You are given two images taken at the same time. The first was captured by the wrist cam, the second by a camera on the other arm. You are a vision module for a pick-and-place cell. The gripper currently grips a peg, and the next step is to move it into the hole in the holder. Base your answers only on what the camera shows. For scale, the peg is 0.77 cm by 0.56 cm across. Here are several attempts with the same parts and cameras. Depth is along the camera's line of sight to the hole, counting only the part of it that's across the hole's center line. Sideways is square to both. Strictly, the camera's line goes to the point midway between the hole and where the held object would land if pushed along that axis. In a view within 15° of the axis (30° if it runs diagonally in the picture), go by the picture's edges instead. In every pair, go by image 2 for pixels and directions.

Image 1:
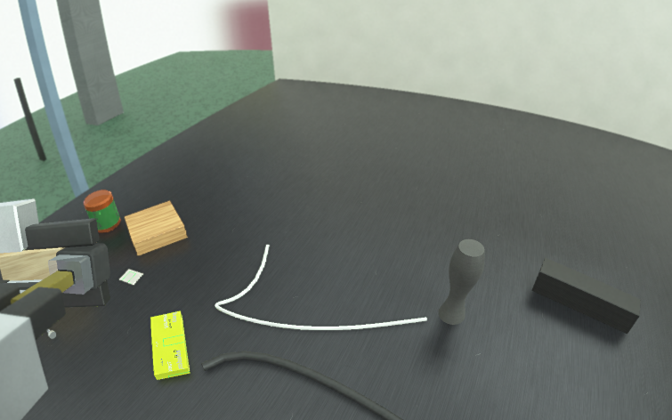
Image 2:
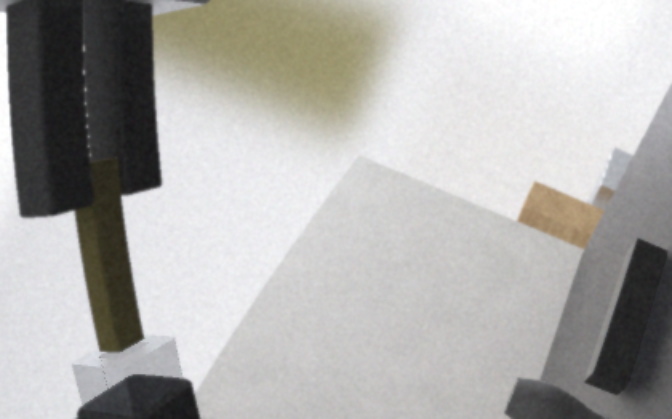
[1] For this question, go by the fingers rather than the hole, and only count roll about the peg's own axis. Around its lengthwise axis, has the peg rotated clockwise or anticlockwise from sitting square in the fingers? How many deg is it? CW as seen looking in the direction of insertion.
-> 0 degrees
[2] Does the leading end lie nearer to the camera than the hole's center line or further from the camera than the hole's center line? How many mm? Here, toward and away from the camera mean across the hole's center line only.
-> 0.0 mm
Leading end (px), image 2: [122, 344]

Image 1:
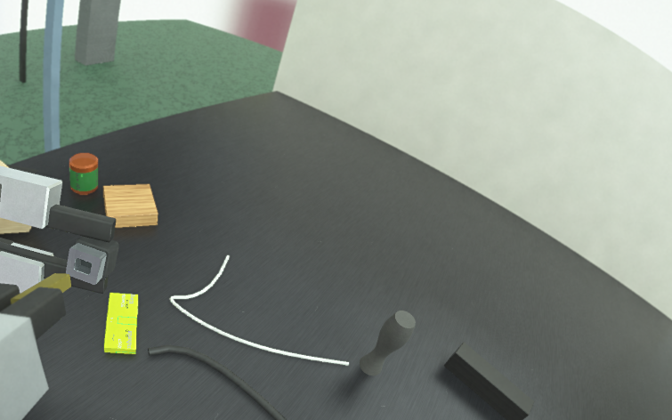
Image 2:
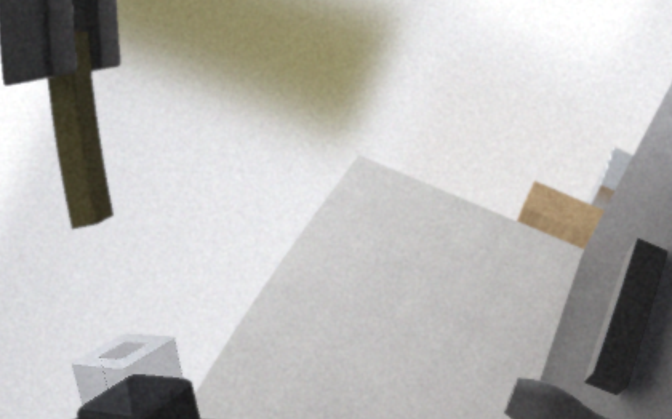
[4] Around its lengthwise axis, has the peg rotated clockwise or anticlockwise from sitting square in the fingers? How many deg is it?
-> 0 degrees
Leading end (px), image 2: [93, 222]

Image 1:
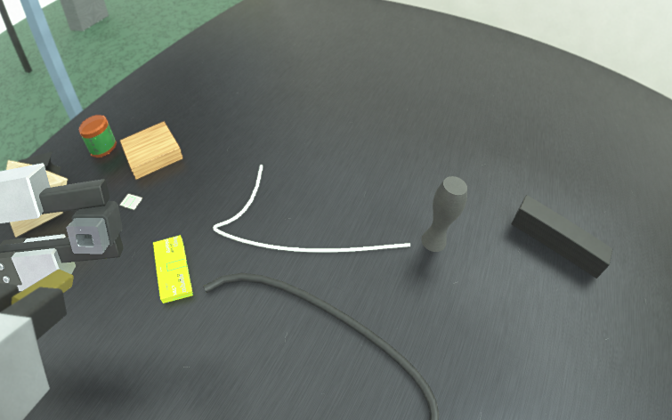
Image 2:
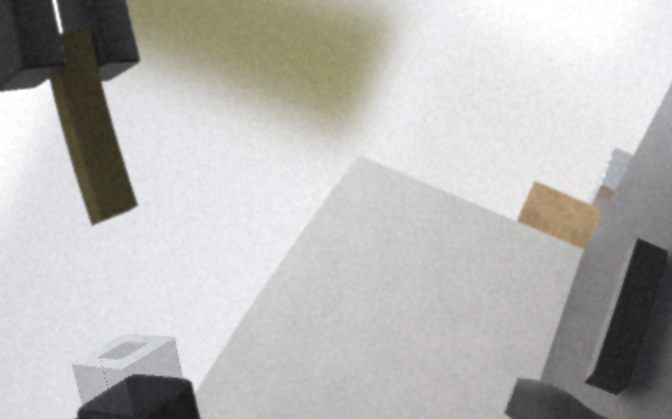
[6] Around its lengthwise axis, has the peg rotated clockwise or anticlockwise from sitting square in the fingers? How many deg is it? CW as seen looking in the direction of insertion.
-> Clockwise, 20 degrees
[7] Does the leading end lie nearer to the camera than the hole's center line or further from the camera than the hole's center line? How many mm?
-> Nearer, 3.0 mm
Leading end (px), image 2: [114, 215]
